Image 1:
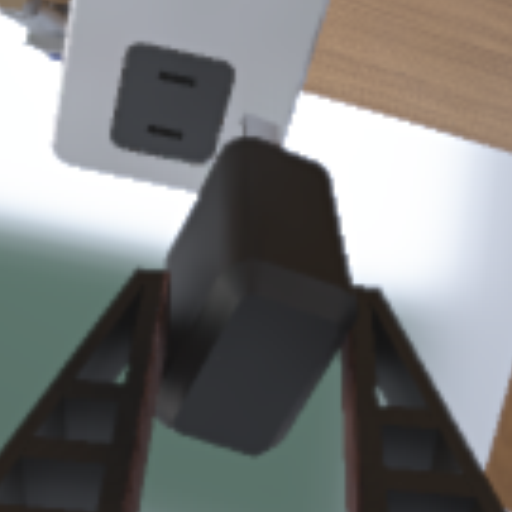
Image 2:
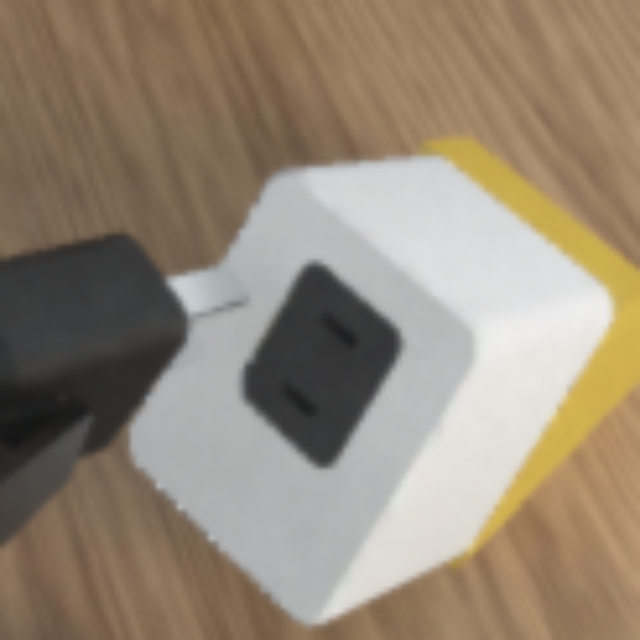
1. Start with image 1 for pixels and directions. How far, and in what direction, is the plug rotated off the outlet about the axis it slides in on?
11 degrees clockwise

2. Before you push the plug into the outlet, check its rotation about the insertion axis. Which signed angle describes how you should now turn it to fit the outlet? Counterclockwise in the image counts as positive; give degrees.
+11°

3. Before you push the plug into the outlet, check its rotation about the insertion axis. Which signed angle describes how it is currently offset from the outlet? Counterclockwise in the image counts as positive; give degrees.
-11°

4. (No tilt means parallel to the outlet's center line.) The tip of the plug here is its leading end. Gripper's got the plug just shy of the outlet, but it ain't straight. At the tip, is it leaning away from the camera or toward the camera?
Away

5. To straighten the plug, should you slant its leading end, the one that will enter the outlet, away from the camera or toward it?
toward

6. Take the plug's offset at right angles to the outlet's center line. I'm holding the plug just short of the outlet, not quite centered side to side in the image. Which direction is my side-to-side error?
Rightward.

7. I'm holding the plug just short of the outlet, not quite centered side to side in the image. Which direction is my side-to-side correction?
Leftward.

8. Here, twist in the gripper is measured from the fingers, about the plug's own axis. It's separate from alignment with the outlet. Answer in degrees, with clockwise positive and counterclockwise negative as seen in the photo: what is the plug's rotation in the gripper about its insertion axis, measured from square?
+21°

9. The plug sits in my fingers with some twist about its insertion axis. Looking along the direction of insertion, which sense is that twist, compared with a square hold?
Clockwise

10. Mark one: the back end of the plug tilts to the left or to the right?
right

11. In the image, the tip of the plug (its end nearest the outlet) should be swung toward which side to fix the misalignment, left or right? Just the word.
right
